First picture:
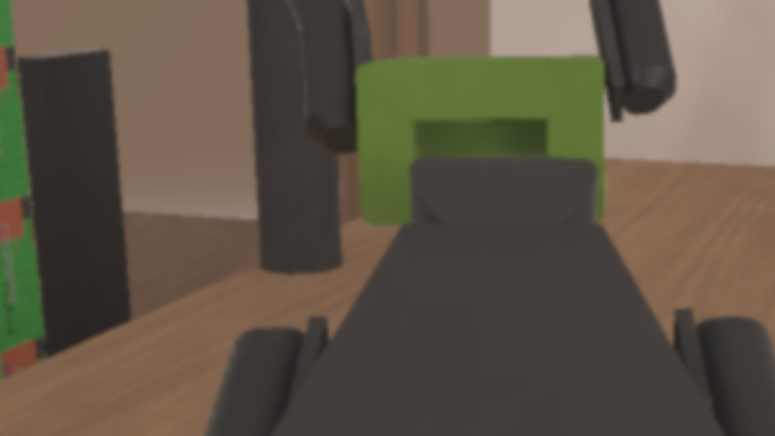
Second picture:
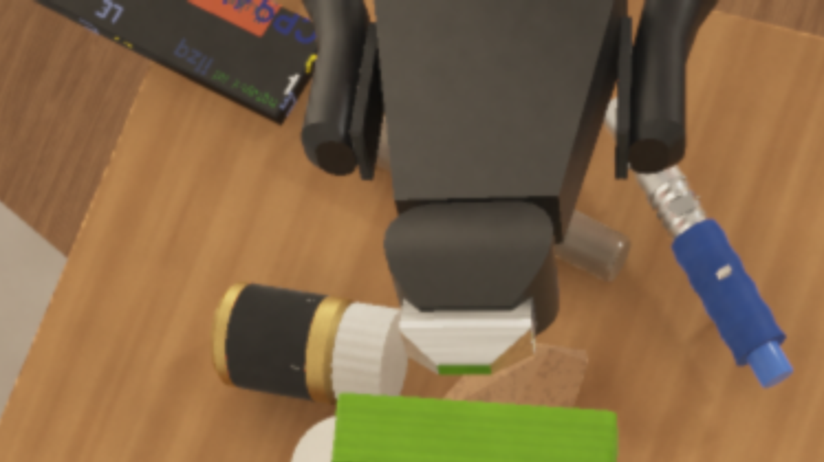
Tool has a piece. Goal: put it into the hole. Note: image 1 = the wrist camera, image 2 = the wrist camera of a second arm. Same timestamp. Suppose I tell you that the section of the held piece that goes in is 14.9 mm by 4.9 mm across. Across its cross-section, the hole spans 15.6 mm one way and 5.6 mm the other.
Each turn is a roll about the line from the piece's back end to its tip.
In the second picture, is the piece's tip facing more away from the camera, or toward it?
toward
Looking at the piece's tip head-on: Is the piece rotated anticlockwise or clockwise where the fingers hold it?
anticlockwise
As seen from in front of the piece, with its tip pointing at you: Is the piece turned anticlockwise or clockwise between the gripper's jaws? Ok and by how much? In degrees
2 degrees anticlockwise
